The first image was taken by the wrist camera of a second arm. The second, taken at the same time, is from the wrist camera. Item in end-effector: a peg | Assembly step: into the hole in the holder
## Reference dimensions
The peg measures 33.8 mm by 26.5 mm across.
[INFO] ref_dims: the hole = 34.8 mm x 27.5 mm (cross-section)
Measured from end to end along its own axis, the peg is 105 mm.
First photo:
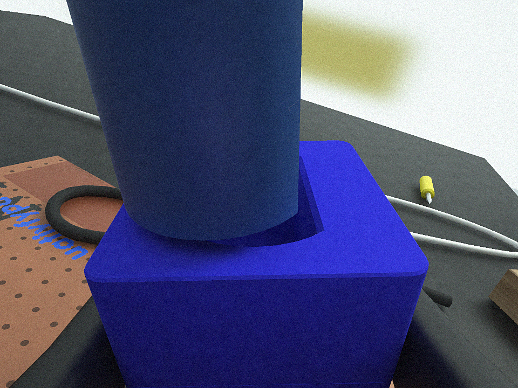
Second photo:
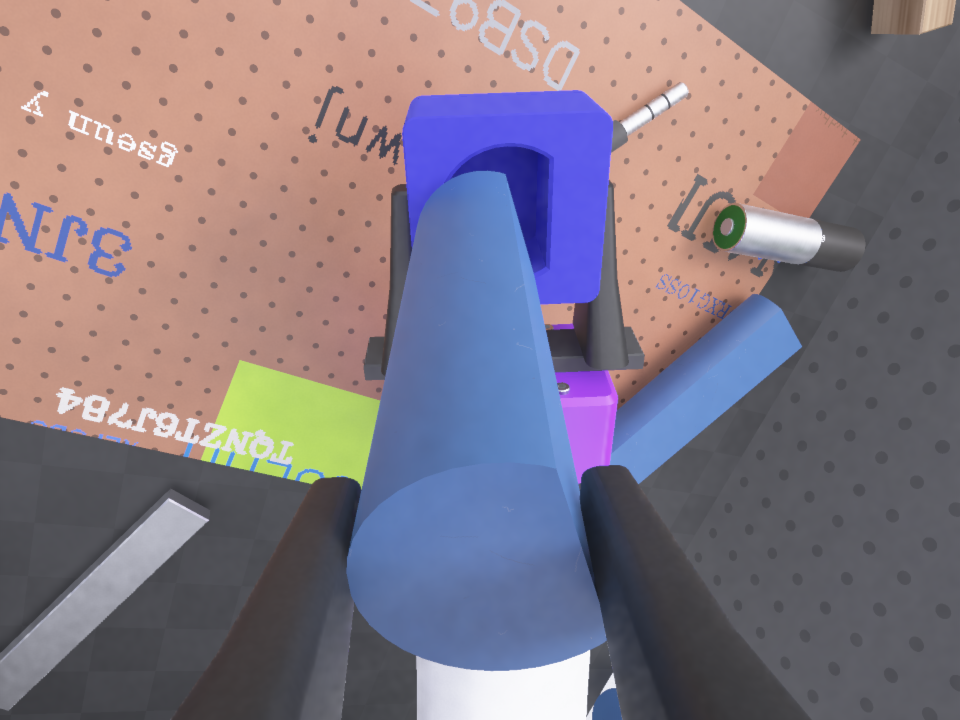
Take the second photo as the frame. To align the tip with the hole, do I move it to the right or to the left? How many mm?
Right, 7.0 mm

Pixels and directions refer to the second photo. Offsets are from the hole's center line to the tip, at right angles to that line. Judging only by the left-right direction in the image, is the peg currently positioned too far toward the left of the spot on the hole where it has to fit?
Yes

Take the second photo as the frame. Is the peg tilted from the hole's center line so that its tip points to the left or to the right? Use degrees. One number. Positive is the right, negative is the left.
1

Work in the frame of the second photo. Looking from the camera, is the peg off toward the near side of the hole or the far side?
Far side

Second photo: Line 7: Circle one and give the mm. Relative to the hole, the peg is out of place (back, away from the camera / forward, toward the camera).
Back, away from the camera, 2.9 mm

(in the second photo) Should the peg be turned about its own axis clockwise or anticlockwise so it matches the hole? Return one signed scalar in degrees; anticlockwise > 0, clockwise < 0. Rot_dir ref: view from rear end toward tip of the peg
-16

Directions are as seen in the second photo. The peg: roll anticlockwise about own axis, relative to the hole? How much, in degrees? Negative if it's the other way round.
16

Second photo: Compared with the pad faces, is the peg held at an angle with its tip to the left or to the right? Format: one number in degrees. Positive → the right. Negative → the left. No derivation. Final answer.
2

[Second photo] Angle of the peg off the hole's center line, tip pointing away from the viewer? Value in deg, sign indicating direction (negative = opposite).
0
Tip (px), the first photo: (220, 183)
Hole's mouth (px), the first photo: (255, 187)
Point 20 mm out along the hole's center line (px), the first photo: (253, 84)
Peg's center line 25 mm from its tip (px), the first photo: (203, 33)
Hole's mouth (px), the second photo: (508, 218)
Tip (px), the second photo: (483, 238)
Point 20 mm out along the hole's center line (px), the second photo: (514, 247)
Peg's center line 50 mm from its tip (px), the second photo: (488, 335)
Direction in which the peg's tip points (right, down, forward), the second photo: [-0.01, -0.53, 0.85]
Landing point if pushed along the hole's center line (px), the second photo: (483, 234)
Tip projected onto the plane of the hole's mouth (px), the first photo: (221, 198)

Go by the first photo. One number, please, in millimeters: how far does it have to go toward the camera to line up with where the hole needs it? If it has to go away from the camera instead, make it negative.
-3.6 mm

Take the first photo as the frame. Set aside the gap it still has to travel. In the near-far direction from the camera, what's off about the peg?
It's too near the camera.
